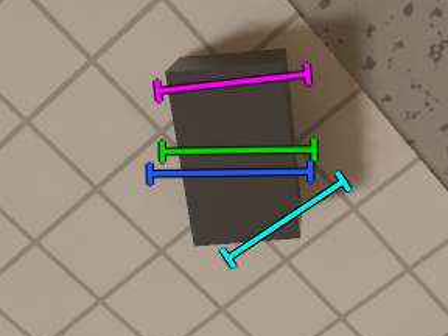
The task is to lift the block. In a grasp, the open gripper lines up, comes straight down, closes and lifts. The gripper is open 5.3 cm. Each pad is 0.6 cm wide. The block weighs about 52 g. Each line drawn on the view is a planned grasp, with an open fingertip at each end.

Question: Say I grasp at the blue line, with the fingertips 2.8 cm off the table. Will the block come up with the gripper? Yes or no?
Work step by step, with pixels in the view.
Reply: Open fingertips: (149, 173) and (310, 171)
Way in: clear.
Between the pads: nothing. They close 0.3 cm short of it.
Answer: No
